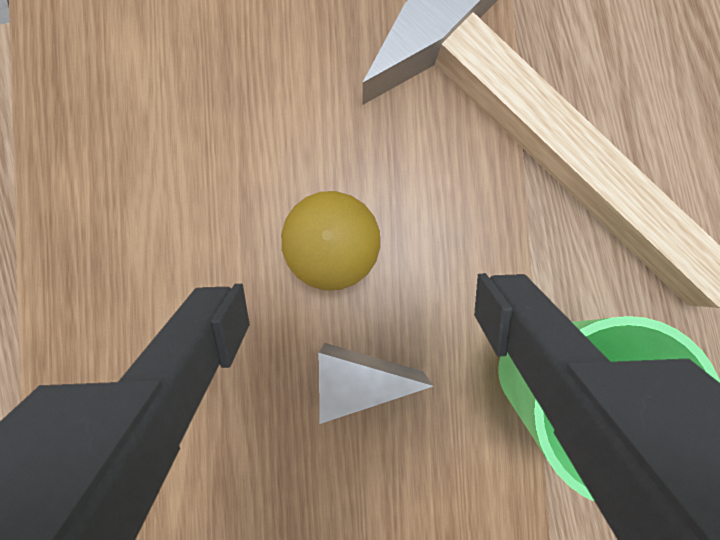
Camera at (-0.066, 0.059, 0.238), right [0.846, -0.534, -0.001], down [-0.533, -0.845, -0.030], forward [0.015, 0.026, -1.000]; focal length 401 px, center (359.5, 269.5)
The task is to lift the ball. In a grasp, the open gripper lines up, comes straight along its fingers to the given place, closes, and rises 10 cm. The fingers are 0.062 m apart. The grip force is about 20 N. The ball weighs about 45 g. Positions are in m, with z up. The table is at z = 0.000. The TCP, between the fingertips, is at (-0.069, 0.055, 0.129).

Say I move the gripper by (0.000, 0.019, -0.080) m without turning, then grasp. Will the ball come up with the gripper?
No

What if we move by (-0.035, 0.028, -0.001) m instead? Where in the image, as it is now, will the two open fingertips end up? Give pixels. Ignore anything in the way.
(85, 286) and (311, 277)

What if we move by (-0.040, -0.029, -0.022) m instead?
(208, 443) and (399, 435)
